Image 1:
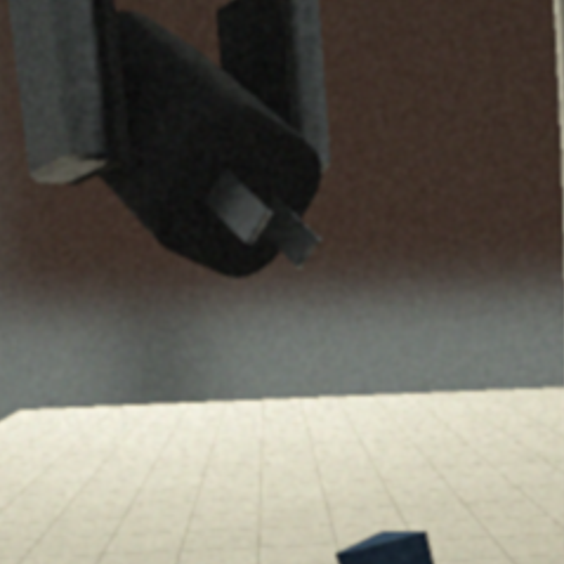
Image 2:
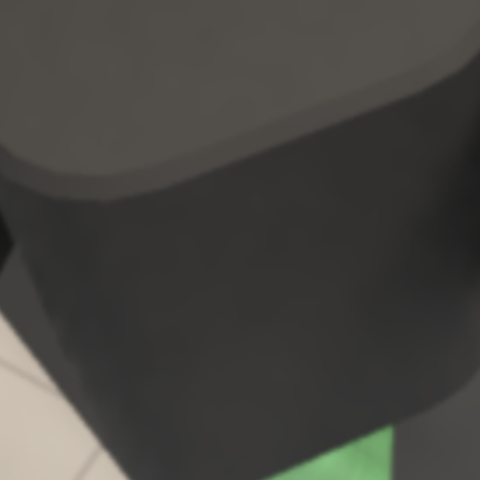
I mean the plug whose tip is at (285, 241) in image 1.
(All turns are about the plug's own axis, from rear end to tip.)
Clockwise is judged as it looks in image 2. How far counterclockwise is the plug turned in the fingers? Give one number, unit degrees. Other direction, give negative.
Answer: 23
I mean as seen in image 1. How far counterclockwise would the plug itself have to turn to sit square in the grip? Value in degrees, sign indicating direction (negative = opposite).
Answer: 23
